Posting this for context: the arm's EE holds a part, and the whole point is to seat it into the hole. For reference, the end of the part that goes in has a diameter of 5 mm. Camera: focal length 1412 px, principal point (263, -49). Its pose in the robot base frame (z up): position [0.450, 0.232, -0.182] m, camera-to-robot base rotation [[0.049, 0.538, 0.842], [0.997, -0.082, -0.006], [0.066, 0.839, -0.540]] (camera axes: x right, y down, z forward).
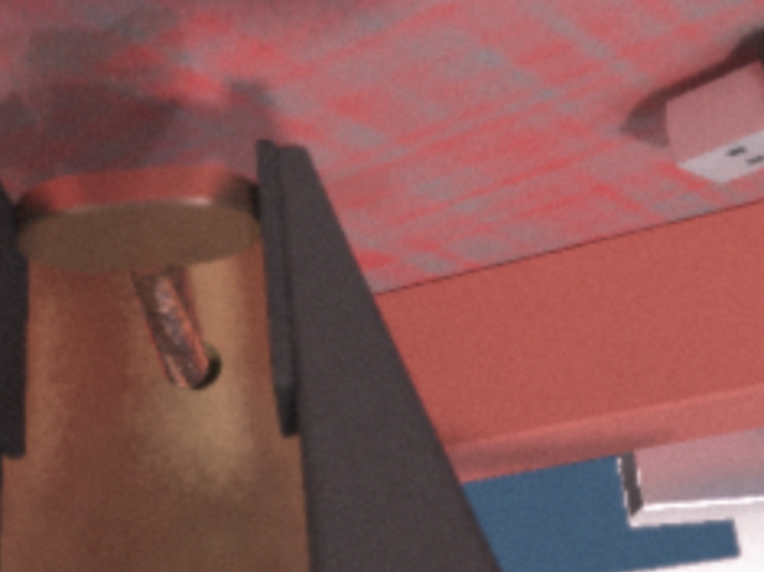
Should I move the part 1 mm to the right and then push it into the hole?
Yes. It's already straight, so go ahead.

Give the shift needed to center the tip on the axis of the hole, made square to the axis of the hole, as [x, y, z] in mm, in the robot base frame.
[0.0, 1.2, 0.0]

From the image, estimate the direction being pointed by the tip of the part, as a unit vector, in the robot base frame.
[1.00, 0.00, 0.00]

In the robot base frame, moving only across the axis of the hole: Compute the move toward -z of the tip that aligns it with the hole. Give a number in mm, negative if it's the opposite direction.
0
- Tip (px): (185, 365)
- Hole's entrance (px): (197, 365)
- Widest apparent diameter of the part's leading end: 46 px
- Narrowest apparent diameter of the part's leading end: 44 px
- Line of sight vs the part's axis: 17°
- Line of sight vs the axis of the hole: 17°
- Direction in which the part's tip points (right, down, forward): [0.05, 0.54, 0.84]
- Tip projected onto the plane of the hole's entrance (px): (185, 366)
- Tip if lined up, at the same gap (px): (197, 364)
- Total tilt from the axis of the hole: 0°
